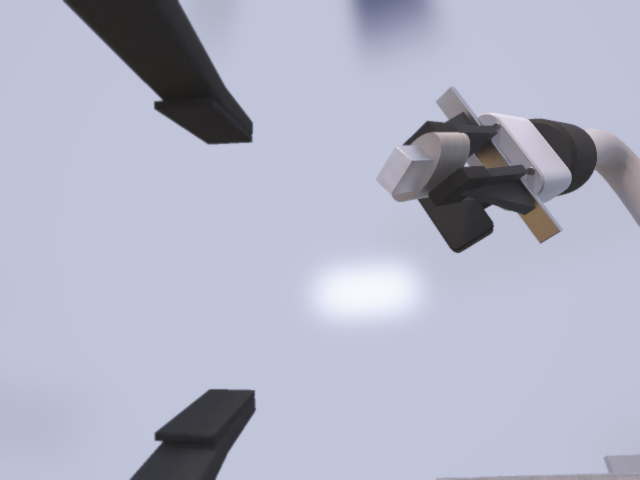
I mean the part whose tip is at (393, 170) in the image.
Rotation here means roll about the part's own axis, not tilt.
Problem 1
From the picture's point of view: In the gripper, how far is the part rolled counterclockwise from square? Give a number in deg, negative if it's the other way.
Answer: 14
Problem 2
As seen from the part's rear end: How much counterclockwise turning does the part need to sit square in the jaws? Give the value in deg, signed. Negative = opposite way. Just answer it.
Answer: 14
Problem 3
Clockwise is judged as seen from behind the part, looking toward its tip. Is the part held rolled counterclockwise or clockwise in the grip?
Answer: clockwise
